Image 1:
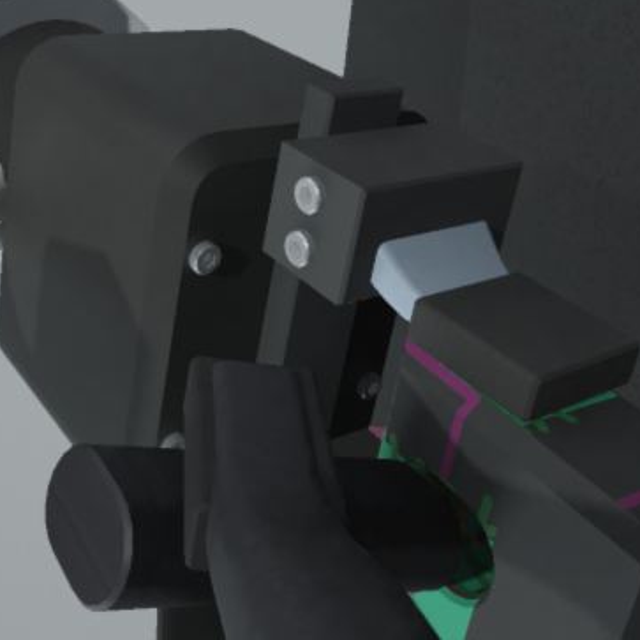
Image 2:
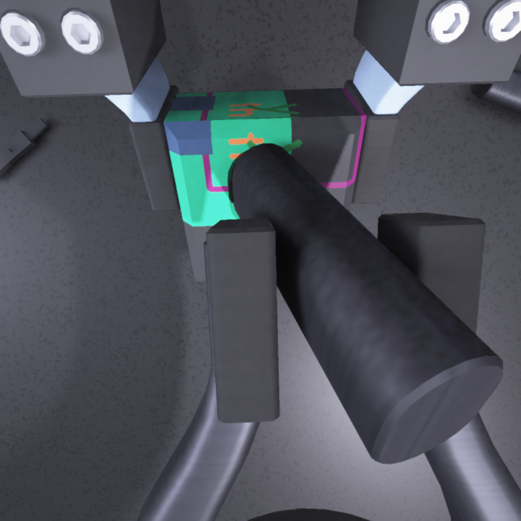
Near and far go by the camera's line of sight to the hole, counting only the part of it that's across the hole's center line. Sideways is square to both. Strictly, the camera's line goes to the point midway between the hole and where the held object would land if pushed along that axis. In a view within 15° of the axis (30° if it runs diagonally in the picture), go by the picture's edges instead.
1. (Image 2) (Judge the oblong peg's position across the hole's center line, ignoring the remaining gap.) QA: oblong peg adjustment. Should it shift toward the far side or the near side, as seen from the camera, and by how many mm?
Far side, 2.4 mm
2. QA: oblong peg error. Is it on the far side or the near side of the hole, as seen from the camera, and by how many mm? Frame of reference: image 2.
Near side, 2.4 mm
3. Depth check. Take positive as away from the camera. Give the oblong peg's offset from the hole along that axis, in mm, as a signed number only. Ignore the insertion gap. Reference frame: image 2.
-2.4
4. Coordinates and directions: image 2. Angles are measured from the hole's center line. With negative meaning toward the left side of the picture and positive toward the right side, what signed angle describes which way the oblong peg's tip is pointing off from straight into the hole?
-17°
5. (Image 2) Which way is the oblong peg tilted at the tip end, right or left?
Left
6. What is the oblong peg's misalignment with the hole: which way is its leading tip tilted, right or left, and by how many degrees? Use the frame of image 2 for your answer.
Left, 17 degrees
